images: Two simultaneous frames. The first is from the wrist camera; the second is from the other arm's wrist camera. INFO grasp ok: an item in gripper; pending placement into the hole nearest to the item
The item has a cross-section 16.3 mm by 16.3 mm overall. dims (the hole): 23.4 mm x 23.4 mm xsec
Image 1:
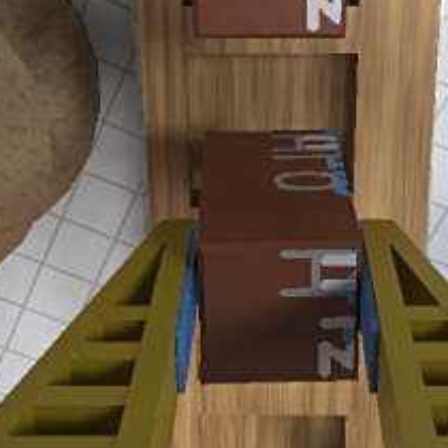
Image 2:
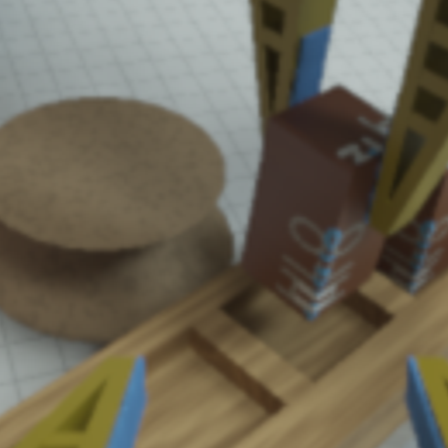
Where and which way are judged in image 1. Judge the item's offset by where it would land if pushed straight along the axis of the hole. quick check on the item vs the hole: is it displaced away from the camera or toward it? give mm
away from the camera, 2.9 mm

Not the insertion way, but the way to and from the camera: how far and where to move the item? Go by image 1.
2.9 mm closer to the camera

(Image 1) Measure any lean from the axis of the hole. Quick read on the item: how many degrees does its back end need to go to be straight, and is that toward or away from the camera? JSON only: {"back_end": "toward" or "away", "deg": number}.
{"back_end": "away", "deg": 2}

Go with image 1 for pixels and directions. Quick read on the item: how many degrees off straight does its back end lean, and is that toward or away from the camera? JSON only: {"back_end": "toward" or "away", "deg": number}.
{"back_end": "toward", "deg": 2}

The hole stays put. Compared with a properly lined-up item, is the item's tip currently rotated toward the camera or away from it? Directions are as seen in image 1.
The tip is rotated 2° away from the camera.

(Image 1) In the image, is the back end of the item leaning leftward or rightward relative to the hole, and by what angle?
Rightward, 2°

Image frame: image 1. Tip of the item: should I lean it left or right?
Right.

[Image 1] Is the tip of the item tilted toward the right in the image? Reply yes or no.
no
